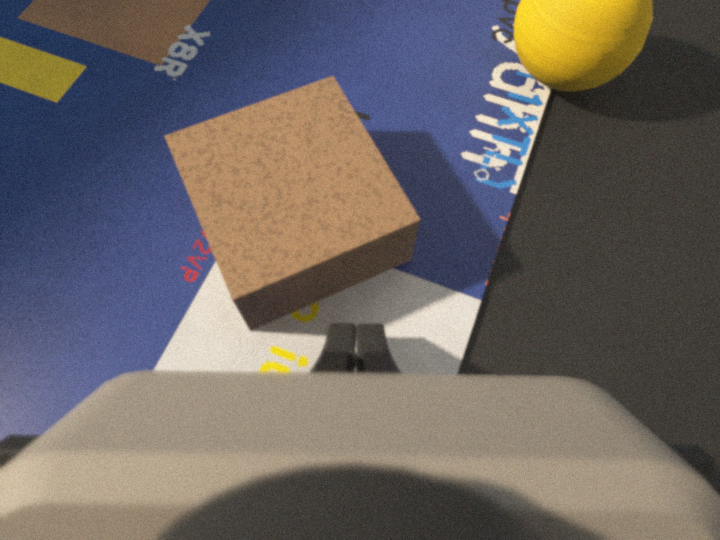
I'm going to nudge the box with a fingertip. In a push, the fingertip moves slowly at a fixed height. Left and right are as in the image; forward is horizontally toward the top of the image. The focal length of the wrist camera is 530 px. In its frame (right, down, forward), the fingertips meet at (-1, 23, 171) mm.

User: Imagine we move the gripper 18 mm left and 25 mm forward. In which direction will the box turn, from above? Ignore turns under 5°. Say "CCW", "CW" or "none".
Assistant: CW

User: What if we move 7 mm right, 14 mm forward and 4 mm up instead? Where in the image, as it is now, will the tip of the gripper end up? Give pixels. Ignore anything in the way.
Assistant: (376, 296)

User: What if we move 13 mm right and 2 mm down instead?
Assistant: (396, 343)
